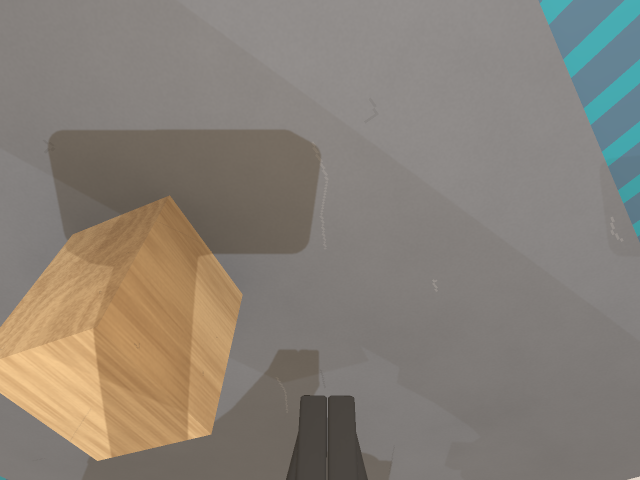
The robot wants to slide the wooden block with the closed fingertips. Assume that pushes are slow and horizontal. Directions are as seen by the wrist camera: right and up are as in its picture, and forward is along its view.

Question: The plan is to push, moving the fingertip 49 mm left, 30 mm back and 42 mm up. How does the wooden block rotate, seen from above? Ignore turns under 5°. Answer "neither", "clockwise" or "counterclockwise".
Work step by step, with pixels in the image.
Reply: The push goes from (327, 417) to (69, 259).
In the image, it goes mostly left.
The center of mass is at (134, 324). Projected to the push's height, it's at (116, 363).
The push's line passes above the center of mass.
Pushing left, above the center of mass, turns it counterclockwise.
Answer: counterclockwise

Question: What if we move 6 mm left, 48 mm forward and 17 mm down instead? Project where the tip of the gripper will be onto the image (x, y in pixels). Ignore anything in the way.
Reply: (307, 411)

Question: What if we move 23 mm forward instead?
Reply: (326, 387)
